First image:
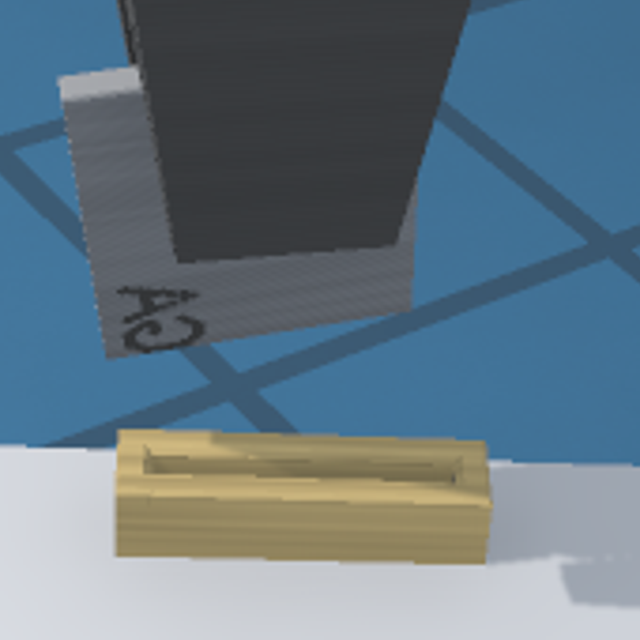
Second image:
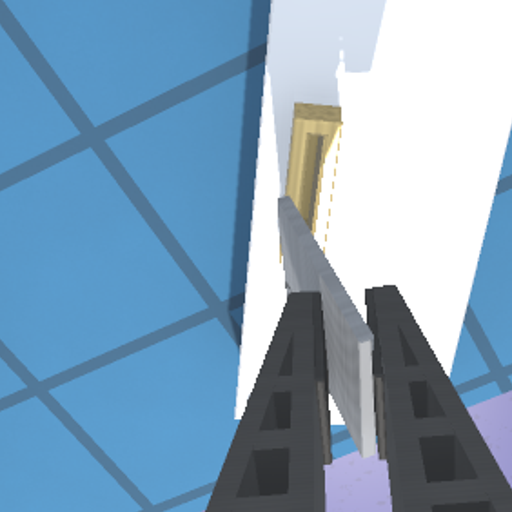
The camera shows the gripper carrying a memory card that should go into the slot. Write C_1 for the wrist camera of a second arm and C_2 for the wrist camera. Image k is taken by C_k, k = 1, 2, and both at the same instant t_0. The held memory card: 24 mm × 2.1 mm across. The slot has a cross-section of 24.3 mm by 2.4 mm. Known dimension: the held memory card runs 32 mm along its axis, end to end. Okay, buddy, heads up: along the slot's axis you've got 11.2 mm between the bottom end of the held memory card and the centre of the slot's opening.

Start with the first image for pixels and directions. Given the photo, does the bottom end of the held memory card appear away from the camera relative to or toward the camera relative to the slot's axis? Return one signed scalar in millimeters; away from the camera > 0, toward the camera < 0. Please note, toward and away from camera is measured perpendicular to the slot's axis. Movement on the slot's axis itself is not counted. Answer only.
3.1

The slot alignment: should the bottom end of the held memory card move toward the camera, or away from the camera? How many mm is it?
toward, 3.1 mm

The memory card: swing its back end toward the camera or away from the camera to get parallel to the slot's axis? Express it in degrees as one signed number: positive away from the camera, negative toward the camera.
21

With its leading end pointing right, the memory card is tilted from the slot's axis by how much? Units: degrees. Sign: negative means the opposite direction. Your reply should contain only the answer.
3

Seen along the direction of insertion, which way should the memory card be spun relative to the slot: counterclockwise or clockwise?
It should be spun clockwise.

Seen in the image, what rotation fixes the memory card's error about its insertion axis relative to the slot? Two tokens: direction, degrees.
clockwise 11
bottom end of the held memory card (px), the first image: [258, 325]
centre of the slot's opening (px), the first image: [304, 463]
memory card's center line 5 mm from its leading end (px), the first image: [256, 290]
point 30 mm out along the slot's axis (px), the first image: [322, 144]
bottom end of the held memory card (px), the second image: [287, 254]
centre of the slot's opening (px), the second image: [309, 199]
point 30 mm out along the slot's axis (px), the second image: [311, 309]
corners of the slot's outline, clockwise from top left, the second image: [309, 136], [324, 137], [308, 256], [295, 255]
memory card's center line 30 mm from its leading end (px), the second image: [362, 391]
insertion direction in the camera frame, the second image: [-0.05, -0.46, 0.89]
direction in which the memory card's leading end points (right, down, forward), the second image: [-0.39, -0.51, 0.77]
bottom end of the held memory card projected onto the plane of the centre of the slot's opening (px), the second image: [288, 217]
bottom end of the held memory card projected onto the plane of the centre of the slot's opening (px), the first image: [254, 436]

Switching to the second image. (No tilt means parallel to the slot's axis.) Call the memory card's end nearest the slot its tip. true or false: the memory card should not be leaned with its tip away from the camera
false

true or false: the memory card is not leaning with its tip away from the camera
true
